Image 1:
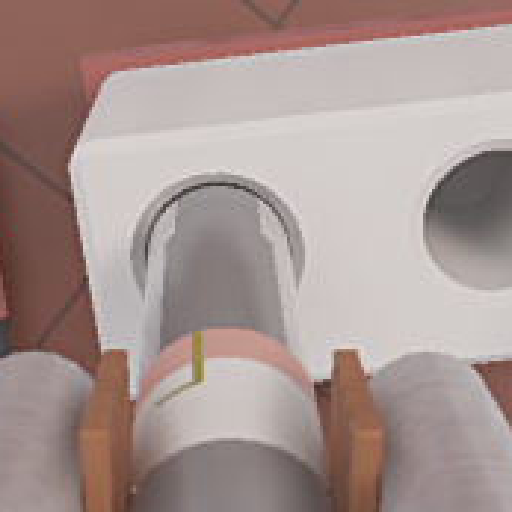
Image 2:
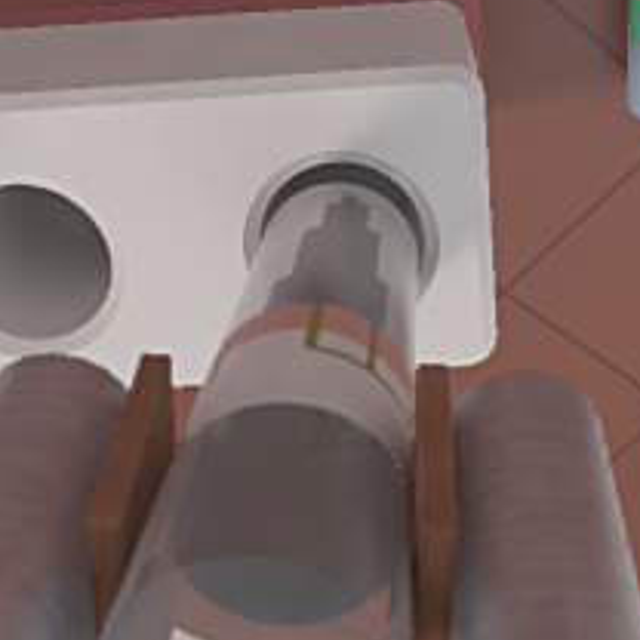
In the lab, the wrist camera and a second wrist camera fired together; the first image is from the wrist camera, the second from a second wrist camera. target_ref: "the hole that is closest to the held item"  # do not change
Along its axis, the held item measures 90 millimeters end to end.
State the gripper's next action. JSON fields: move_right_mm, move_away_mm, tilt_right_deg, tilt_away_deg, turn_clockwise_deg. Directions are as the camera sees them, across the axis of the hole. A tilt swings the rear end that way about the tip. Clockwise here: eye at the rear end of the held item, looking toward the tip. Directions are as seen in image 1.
{"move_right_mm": -0.1, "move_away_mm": 1.2, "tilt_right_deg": -1, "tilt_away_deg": -3, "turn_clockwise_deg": 0}
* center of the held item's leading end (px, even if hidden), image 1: [218, 250]
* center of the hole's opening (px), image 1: [217, 257]
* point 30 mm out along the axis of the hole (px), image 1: [215, 343]
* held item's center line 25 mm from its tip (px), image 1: [222, 329]
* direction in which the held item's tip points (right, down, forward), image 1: [-0.02, -0.47, 0.88]
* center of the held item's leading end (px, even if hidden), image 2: [340, 257]
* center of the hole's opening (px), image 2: [341, 246]
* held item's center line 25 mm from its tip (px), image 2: [326, 327]
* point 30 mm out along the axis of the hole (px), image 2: [331, 344]
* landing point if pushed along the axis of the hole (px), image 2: [340, 255]
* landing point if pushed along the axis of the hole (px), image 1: [218, 249]
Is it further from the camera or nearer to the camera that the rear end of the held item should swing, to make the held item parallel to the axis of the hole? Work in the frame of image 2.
further
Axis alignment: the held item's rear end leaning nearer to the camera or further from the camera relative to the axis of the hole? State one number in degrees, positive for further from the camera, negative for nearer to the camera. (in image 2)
-3
